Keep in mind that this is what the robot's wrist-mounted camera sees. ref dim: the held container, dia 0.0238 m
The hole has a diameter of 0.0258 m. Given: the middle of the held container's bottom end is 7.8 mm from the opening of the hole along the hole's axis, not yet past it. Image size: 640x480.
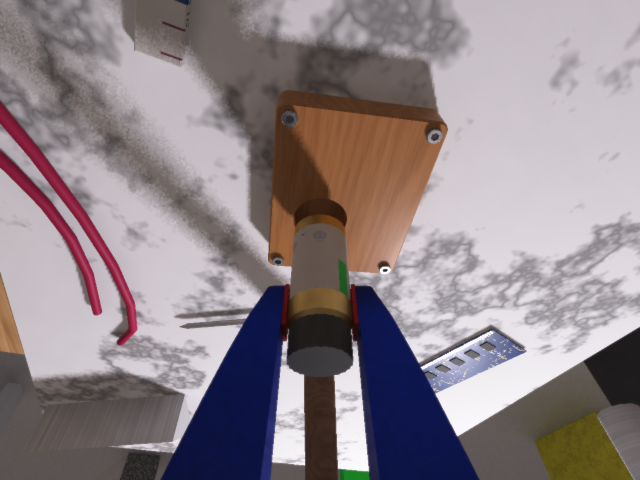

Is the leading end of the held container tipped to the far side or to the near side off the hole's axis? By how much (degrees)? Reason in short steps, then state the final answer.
If it were straight, the held container would be seen about 40° from end-on
It's seen about 44° from end-on
Its tail end leans 44 - 40 = 4° to the far side, so its leading end points to the near side
=> 4 deg to the near side

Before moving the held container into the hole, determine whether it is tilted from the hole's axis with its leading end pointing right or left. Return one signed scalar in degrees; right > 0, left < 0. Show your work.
Leading end at (319, 230)
50 mm back along its center line: (319, 325)
If it were straight, that would be at (323, 320)
The difference has a component of 3.8 px left
At about 2.76 px/mm, that's 3.8 / 2.76 = 1.4 mm
Its tail end leans asin(1.4 / 50) = 2° that way, so its leading end points right
=> 2

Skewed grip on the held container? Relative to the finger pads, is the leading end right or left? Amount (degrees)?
0 deg
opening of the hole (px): (320, 220)
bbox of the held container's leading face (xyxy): [298, 214, 341, 245]
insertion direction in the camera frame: [-0.03, -0.66, 0.75]
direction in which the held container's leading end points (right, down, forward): [0.00, -0.71, 0.71]
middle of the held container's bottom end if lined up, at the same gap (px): (320, 230)
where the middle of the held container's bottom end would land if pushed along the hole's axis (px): (319, 220)
